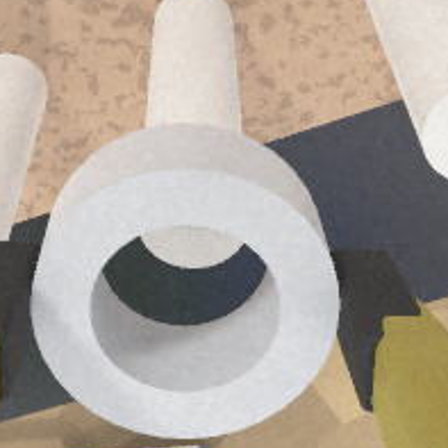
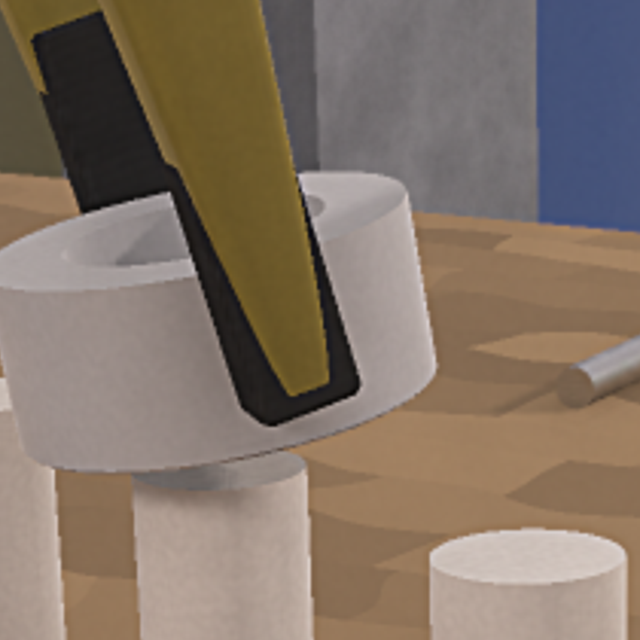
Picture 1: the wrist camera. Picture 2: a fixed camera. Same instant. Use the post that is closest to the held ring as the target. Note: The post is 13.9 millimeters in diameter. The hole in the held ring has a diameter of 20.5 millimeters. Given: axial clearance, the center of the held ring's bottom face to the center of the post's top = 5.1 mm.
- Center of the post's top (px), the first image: (193, 222)
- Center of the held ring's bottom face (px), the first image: (184, 251)
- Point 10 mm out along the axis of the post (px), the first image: (193, 271)
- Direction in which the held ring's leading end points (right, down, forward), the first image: [0.00, -0.38, 0.92]
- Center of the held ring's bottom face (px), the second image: (228, 405)
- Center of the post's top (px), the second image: (218, 467)
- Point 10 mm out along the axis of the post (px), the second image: (212, 342)
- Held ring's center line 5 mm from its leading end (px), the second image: (216, 343)
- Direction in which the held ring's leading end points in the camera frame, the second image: [0.18, 0.90, 0.40]
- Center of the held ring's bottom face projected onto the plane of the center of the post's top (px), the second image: (231, 469)
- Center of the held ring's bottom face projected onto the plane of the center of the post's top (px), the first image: (184, 227)
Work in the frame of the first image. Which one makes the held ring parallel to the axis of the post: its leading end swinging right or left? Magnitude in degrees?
1° right
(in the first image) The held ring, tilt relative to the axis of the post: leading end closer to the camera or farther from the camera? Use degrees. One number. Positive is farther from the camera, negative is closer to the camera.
8
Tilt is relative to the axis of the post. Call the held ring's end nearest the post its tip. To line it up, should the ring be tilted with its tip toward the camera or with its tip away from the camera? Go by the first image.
Tilt it 8° with its tip toward the camera.
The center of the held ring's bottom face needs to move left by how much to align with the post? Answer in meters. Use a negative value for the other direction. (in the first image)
-0.0011
